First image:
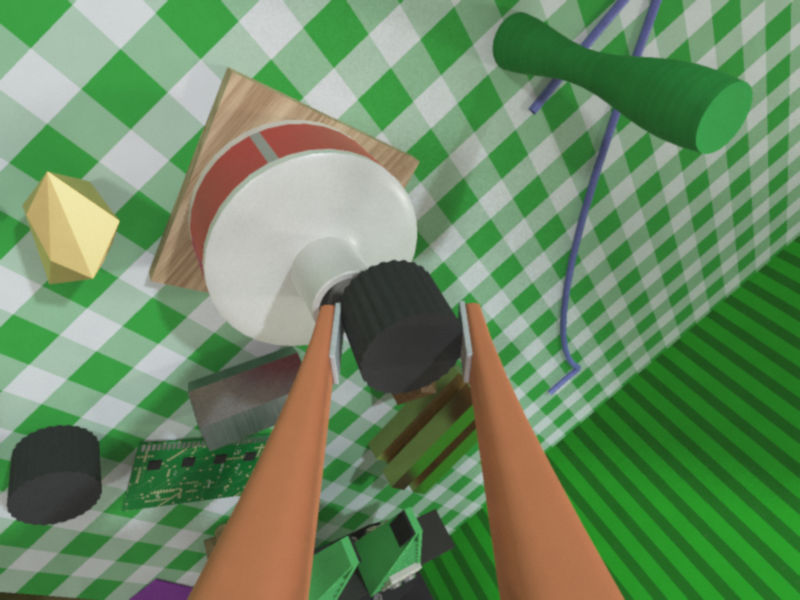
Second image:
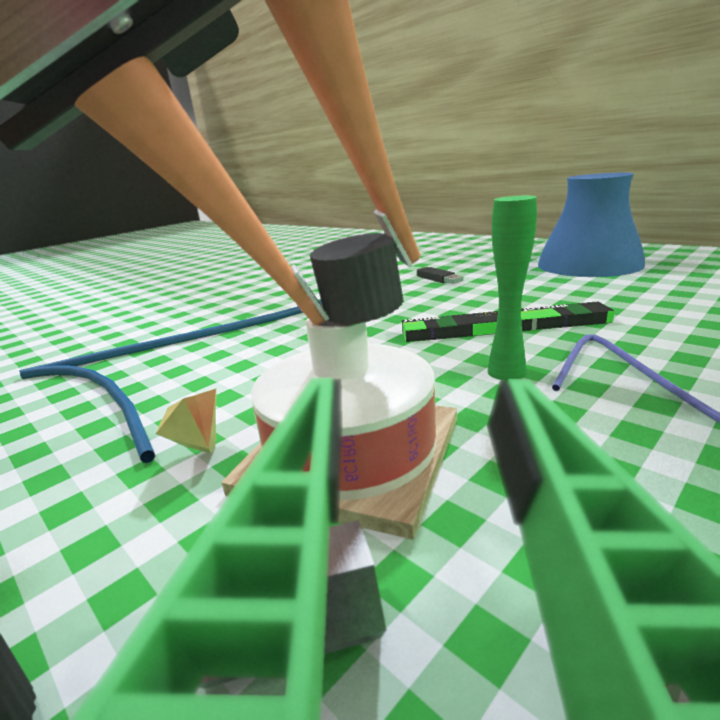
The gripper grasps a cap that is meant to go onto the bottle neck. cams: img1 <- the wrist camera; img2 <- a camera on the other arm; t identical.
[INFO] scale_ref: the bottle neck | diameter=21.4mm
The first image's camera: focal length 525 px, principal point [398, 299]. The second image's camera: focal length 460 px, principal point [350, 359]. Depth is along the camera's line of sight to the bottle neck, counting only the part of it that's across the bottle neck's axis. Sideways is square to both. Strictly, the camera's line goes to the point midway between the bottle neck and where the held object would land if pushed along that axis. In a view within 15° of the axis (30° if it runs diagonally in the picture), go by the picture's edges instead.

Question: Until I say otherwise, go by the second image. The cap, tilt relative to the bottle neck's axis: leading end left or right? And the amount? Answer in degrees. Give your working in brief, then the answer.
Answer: Leading end at [363, 306]
20 mm back along its center line: [352, 252]
If it were straight, that would be at [359, 250]
The difference has a component of 6.9 px left
At about 2.98 px/mm, that's 6.9 / 2.98 = 2.3 mm
Its tail end leans asin(2.3 / 20) = 7° that way, so its leading end points right
Final answer: right, 7 degrees

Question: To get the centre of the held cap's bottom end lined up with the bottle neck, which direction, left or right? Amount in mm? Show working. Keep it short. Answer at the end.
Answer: Leading end at [363, 306], bottle neck at [335, 317]
Gap along the axis ≈ 2.7 mm
Pushed straight on, it lands at [364, 314]
Its miss has a component of 29.3 px right
Scale that way ≈ 2.81 px/mm
Offset = 29.3 / 2.81 = 10.4 mm
Final answer: left, 10.4 mm

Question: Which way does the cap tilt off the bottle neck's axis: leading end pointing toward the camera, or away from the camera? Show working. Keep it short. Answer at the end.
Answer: If it were straight, the cap would be seen about 72° from end-on
It's seen about 69° from end-on
Its tail end leans 72 - 69 = 3° toward the camera, so its leading end points away from the camera
Final answer: away
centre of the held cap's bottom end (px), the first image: [387, 300]
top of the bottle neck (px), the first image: [349, 303]
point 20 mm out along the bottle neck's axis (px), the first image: [378, 349]
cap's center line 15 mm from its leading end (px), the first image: [404, 336]
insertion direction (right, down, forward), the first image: [-0.44, -0.56, 0.70]
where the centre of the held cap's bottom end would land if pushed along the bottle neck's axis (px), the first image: [383, 295]
